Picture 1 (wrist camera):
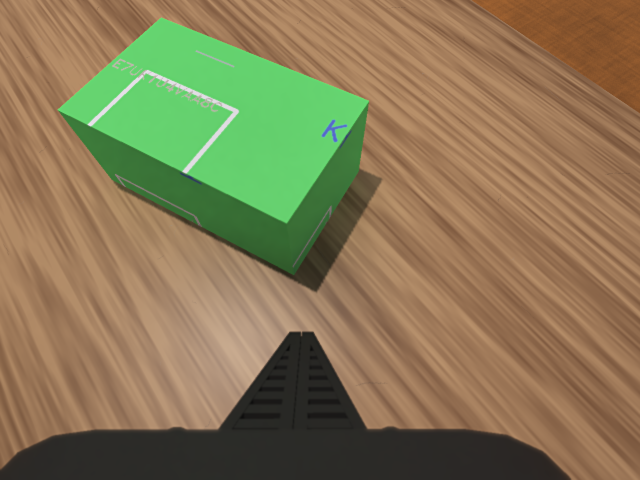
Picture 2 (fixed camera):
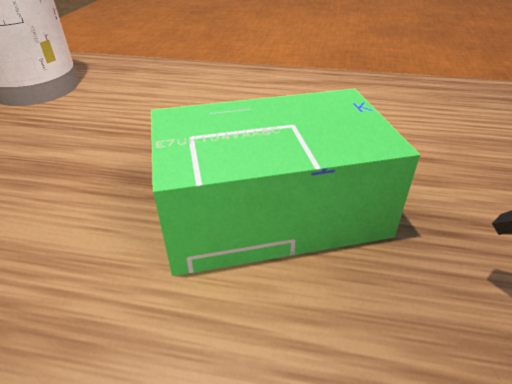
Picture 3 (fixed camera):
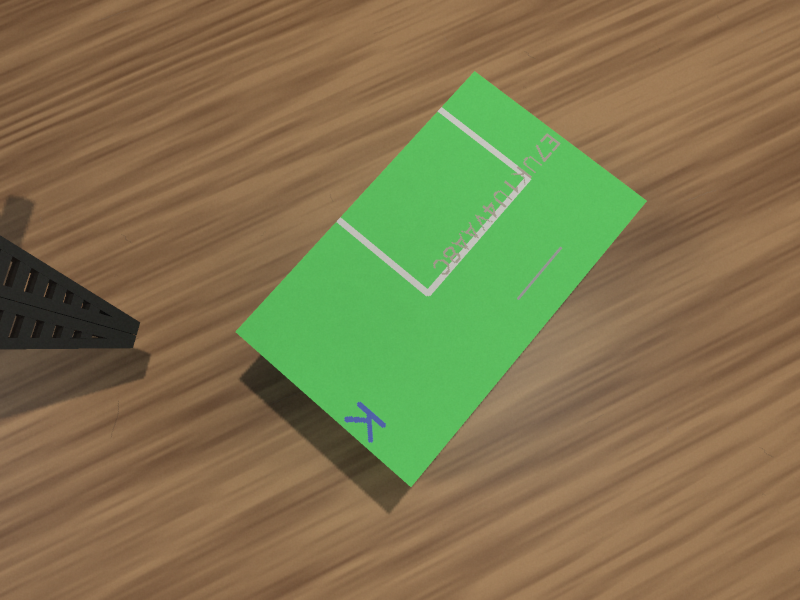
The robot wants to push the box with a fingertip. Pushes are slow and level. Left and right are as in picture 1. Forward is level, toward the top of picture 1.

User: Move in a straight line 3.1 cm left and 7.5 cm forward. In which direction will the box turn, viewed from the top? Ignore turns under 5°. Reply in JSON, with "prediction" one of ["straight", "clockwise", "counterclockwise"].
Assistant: {"prediction": "counterclockwise"}

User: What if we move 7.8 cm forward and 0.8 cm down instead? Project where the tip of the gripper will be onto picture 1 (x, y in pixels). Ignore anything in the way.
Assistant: [305, 162]

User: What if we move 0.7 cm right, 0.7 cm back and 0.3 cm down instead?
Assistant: [322, 363]
